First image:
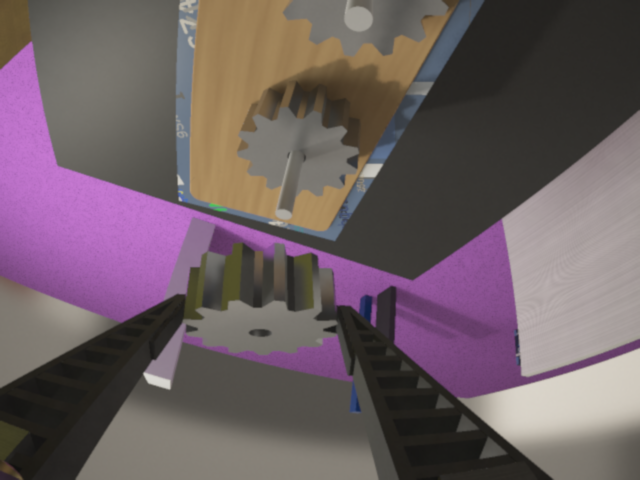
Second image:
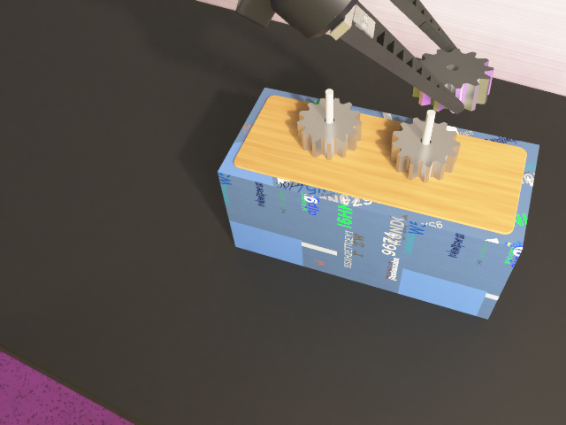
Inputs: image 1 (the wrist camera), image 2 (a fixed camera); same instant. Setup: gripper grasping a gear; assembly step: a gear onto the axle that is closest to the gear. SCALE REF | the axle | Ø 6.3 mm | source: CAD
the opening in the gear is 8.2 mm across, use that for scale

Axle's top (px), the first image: (283, 214)
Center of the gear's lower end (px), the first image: (261, 282)
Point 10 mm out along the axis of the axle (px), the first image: (278, 236)
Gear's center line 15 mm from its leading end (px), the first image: (260, 321)
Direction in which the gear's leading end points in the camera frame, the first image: [-0.05, -0.84, 0.54]
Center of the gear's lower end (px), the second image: (449, 91)
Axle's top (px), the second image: (431, 112)
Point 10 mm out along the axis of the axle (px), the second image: (433, 102)
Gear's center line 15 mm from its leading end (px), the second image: (452, 73)
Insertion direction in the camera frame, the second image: [0.06, 0.59, 0.81]
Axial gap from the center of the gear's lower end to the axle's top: 25 mm
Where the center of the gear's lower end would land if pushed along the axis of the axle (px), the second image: (444, 117)
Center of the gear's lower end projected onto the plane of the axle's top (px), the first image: (273, 227)
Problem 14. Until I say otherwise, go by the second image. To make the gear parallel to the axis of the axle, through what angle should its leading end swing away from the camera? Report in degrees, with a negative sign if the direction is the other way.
10
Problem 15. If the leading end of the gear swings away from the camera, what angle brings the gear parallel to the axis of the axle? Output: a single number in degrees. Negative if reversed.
10
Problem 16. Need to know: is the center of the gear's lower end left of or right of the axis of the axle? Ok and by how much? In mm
Right, 10 mm
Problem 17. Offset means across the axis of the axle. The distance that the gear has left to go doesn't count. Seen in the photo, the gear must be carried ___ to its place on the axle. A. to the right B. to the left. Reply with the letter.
B
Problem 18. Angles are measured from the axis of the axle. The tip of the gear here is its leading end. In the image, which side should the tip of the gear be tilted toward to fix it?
Left
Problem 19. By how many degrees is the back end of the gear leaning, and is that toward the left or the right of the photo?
3°, toward the left.
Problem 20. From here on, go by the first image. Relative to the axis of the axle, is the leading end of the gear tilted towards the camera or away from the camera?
Away
